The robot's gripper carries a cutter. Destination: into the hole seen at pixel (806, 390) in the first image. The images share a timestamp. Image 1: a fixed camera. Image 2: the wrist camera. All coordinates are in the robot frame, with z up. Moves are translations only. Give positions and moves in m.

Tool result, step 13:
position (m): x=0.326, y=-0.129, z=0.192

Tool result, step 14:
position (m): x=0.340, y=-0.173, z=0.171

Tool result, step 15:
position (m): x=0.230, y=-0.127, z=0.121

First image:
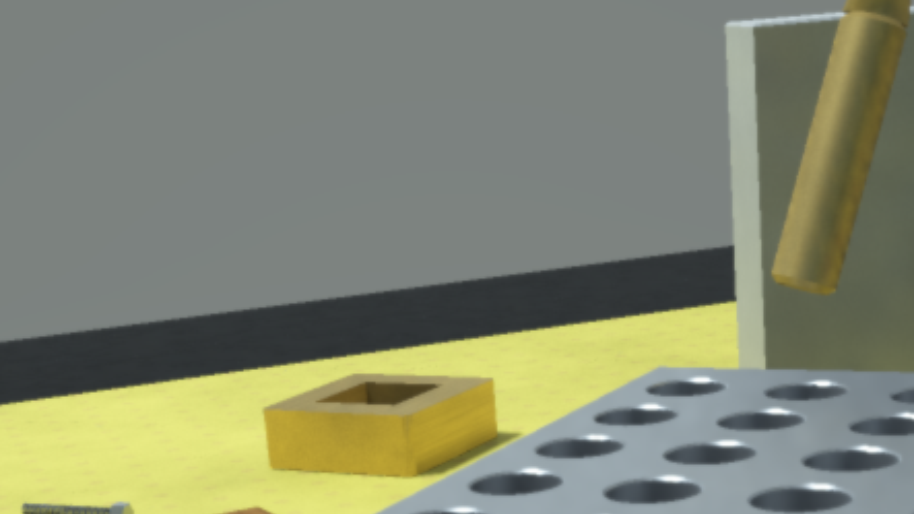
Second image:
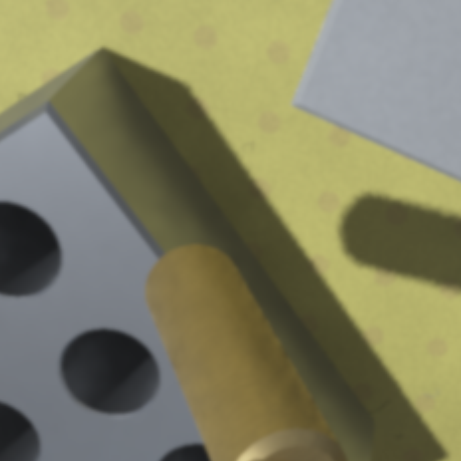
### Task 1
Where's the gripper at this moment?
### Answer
x=0.230, y=-0.127, z=0.121
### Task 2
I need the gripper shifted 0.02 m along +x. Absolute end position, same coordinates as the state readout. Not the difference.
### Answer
x=0.250, y=-0.127, z=0.121
